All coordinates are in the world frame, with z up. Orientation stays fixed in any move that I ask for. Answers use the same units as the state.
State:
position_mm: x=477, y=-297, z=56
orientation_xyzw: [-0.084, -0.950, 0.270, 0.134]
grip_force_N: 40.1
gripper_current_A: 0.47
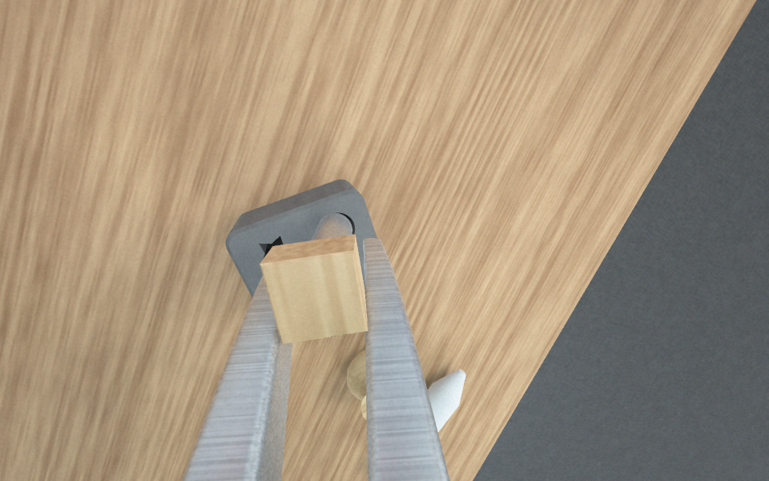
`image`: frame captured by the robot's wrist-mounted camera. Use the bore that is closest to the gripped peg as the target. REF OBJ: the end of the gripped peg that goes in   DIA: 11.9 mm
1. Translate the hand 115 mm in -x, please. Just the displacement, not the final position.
x=-115, y=0, z=0
